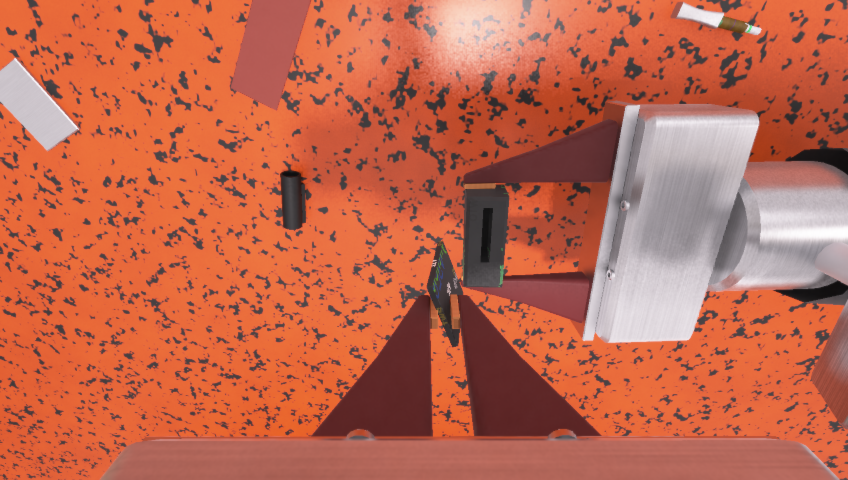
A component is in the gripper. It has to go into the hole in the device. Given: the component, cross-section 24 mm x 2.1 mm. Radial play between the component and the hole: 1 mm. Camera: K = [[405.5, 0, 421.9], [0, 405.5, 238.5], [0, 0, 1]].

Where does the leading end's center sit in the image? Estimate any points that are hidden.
(451, 267)
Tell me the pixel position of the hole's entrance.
(486, 235)
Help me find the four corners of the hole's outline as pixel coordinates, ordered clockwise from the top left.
(483, 207), (493, 207), (489, 262), (480, 262)
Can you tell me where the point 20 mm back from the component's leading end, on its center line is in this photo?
(446, 296)
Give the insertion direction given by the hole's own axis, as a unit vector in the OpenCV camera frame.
[0.06, -0.41, 0.91]
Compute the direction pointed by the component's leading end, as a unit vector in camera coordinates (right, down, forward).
[0.15, -0.43, 0.89]
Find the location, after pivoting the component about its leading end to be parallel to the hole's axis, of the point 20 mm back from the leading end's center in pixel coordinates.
(451, 295)
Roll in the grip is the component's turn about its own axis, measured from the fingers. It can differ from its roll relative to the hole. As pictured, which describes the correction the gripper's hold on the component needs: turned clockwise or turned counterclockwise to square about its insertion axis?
It needs to be turned clockwise.
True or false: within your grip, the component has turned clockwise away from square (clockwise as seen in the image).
False
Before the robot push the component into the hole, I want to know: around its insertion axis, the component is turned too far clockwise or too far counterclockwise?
Too far counterclockwise
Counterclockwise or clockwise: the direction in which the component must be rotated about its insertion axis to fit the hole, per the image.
clockwise
